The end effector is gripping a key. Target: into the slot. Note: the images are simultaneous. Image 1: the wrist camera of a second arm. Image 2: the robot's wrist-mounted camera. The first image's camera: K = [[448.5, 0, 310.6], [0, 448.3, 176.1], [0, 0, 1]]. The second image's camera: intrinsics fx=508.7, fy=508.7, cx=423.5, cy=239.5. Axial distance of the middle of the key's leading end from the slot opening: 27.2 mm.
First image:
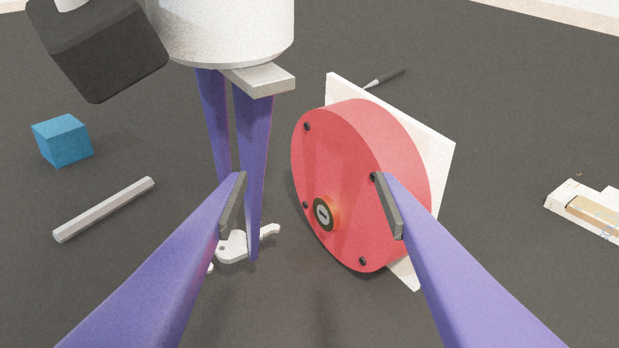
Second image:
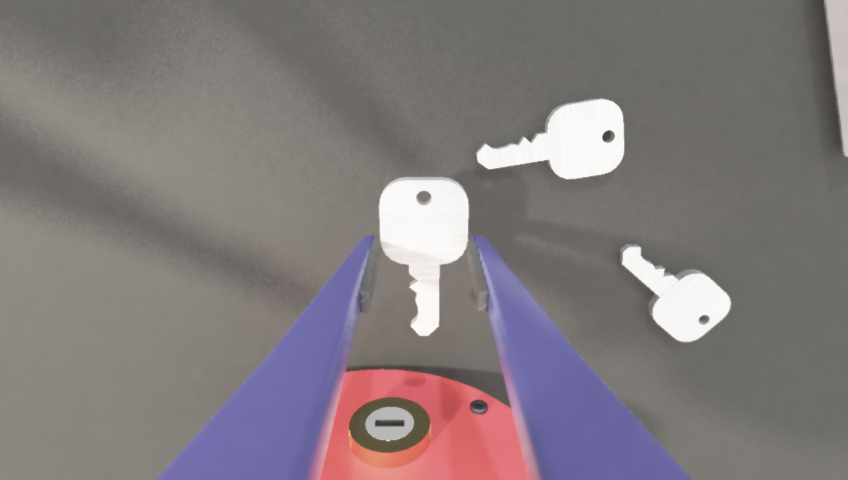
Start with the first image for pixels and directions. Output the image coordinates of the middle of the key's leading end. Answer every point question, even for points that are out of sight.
[279, 226]
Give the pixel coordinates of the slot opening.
[322, 214]
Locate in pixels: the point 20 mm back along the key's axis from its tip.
[251, 238]
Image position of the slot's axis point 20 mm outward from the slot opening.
[297, 225]
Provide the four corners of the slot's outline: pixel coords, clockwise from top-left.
[319, 209], [326, 216], [326, 220], [319, 212]
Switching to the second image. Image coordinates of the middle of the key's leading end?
[424, 332]
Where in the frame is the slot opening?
[389, 422]
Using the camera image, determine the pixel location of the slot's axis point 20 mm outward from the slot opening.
[388, 364]
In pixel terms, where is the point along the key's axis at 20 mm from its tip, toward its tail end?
[424, 267]
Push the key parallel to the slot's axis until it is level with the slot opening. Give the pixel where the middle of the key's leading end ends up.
[424, 411]
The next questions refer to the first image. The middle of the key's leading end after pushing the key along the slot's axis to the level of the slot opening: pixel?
[314, 212]
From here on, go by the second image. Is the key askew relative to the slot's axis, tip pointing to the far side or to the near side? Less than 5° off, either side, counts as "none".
none
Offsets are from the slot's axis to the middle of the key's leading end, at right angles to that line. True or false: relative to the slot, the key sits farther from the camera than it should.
True
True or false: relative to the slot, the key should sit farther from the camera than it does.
False
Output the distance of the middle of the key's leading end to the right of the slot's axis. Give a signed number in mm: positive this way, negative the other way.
10.2
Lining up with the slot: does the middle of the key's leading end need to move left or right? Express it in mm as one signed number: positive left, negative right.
10.2
